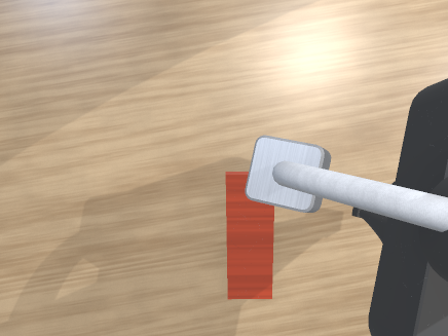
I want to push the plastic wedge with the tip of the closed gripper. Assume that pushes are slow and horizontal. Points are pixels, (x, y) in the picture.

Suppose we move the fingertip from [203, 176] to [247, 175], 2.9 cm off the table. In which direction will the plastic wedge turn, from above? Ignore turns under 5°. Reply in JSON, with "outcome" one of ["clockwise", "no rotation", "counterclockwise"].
{"outcome": "clockwise"}
